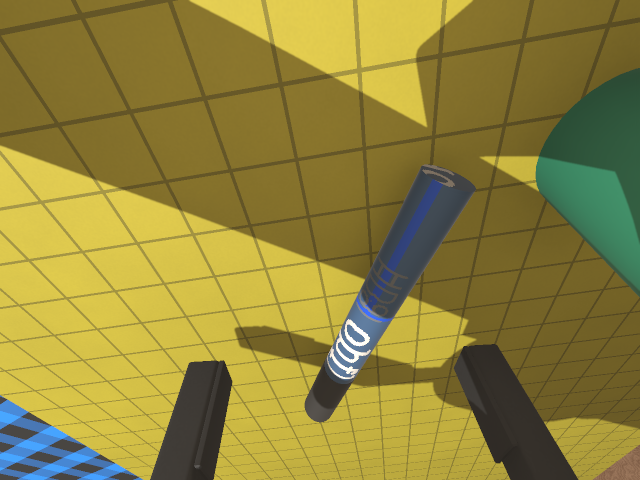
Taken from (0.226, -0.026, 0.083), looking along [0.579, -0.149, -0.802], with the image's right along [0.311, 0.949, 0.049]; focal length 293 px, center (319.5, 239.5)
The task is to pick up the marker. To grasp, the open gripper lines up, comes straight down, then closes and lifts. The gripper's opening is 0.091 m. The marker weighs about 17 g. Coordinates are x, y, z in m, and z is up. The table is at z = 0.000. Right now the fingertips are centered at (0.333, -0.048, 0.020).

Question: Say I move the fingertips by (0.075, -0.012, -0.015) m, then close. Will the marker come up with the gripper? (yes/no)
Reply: no

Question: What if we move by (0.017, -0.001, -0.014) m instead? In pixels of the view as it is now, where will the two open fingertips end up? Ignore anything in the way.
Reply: (251, 361) and (444, 349)

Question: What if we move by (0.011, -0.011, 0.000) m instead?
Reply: (217, 388) and (432, 375)
